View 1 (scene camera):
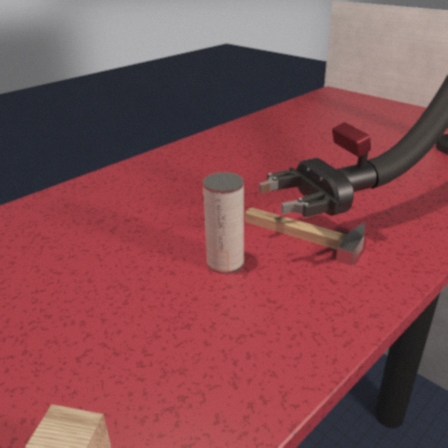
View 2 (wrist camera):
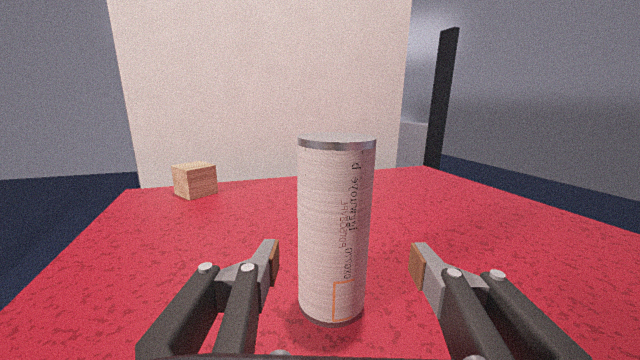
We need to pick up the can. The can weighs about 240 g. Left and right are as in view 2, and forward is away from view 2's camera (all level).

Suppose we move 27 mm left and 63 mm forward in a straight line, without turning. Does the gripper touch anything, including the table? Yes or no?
Yes
